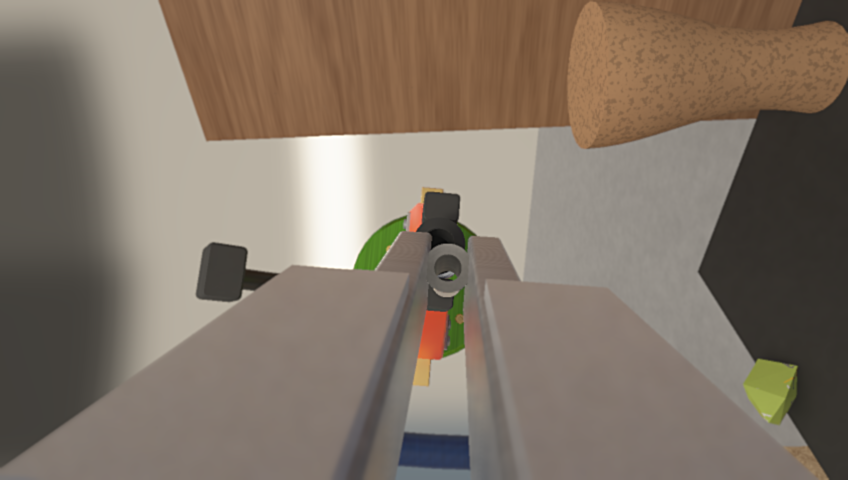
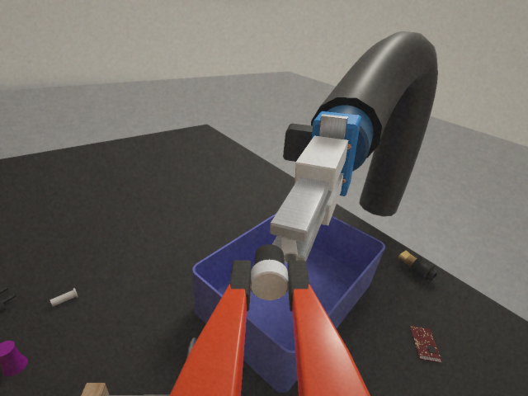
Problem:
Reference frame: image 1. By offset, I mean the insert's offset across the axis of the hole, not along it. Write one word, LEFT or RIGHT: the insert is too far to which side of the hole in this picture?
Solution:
RIGHT

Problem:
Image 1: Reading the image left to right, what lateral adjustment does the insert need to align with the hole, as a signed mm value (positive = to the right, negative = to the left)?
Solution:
-2 mm

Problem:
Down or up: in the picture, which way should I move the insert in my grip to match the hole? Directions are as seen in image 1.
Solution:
up

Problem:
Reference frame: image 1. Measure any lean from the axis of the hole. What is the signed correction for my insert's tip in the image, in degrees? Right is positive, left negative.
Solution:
-4.2°

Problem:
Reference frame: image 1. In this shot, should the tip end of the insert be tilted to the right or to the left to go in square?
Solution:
It should be tilted to the left.
